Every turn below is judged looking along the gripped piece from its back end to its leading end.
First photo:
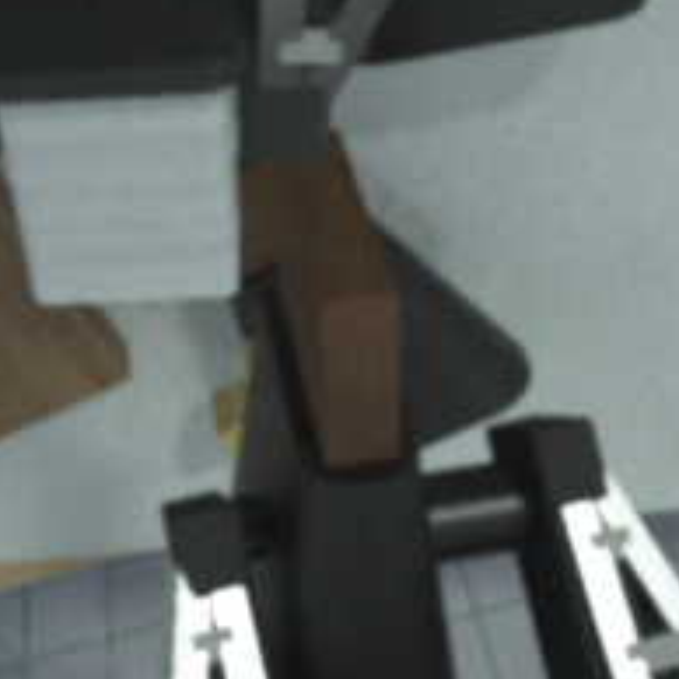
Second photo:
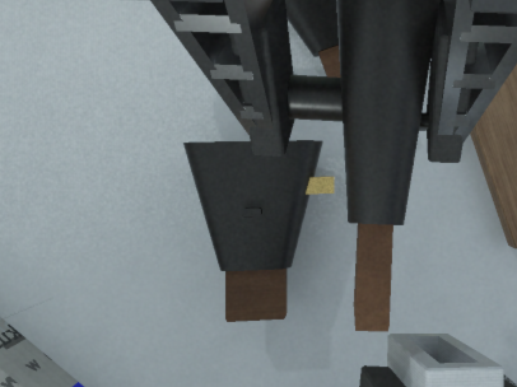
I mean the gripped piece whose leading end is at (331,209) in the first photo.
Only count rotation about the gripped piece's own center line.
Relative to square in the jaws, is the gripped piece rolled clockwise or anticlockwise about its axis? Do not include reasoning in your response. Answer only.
Anticlockwise
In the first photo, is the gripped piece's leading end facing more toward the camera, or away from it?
Toward
